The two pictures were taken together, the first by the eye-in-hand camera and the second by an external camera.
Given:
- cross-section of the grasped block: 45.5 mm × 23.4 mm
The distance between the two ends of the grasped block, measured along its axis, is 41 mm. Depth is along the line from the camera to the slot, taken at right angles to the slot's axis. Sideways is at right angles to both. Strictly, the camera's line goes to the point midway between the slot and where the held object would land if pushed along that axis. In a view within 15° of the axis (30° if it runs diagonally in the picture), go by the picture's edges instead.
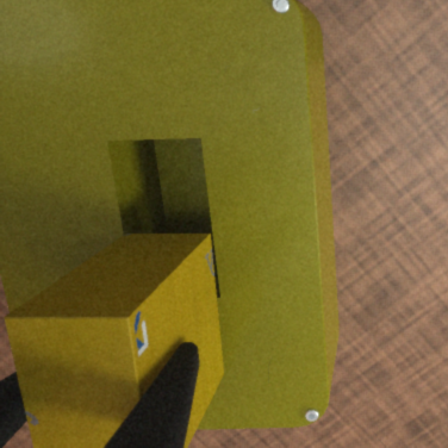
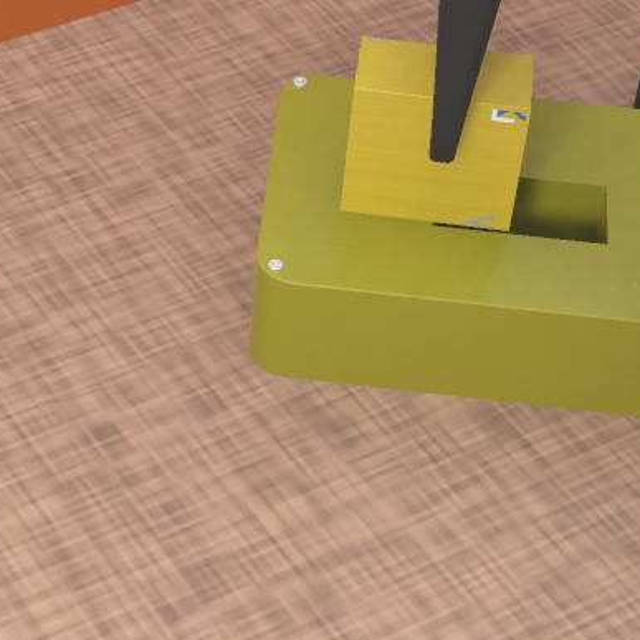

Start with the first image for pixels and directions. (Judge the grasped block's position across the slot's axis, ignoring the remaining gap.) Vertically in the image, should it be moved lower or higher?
Higher
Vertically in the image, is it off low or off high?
Low
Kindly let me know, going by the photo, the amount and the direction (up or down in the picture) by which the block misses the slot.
Down, 19 mm
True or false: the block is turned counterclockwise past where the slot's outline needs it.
False
